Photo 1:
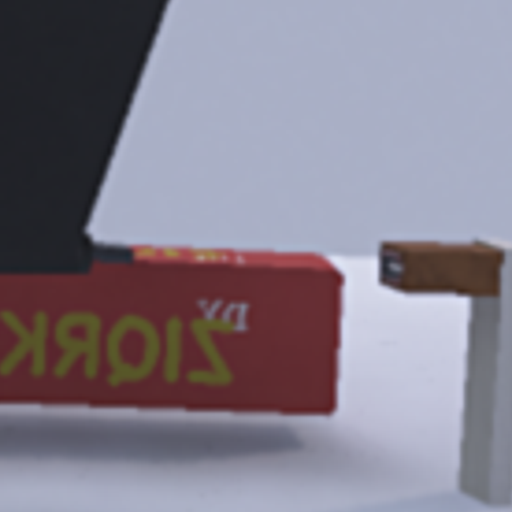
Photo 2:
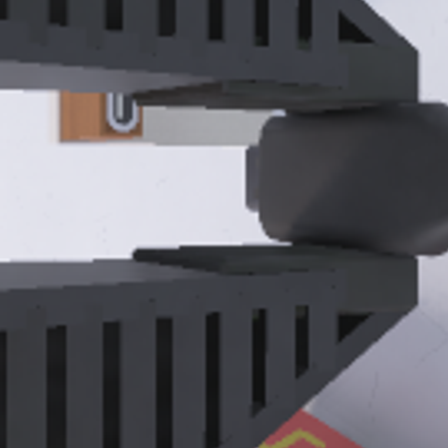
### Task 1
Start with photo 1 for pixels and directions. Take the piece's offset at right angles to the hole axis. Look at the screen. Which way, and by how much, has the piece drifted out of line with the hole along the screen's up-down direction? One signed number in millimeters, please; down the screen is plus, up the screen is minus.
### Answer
-1.0 mm

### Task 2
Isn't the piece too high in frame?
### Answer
Yes

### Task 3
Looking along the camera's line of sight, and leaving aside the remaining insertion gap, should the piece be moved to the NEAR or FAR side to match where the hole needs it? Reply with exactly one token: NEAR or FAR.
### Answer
NEAR
